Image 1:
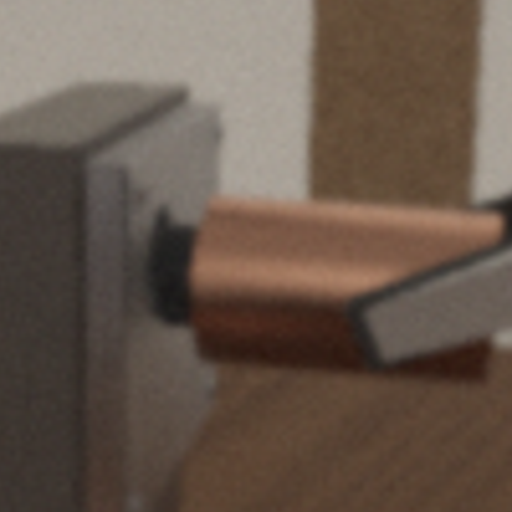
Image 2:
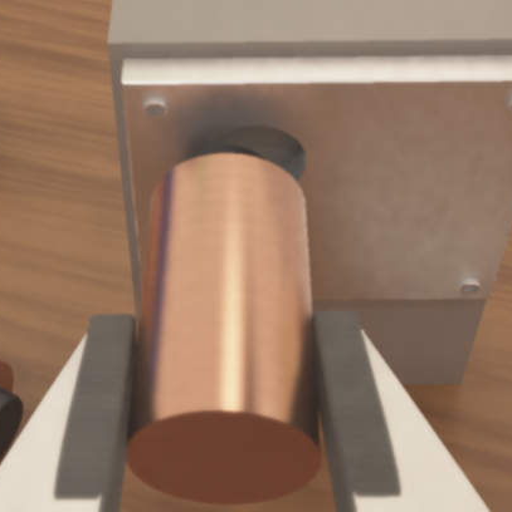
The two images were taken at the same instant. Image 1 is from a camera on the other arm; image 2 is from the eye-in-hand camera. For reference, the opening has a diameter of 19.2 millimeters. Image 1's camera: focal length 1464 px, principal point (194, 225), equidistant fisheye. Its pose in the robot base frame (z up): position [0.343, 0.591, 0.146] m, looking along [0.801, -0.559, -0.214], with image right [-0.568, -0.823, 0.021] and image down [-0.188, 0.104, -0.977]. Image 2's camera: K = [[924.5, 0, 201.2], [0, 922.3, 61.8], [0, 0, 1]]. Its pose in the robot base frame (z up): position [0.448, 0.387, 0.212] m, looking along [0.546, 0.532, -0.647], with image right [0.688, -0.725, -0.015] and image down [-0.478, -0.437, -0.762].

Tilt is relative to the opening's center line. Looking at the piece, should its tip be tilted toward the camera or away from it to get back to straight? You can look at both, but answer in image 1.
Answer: toward

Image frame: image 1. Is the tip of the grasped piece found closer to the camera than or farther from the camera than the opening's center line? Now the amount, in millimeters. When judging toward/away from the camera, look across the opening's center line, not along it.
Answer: 4.3 mm closer
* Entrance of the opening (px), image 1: (160, 261)
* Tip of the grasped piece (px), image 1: (168, 274)
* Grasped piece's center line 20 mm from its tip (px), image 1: (289, 284)
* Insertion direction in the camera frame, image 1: [-0.98, -0.06, 0.20]
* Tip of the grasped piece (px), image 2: (228, 176)
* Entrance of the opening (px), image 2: (254, 163)
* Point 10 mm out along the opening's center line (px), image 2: (256, 204)
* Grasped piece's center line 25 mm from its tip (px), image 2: (226, 291)
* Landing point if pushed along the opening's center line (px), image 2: (228, 166)
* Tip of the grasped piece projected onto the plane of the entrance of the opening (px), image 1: (153, 273)

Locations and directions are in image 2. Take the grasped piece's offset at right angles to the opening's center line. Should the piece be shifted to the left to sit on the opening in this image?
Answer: No
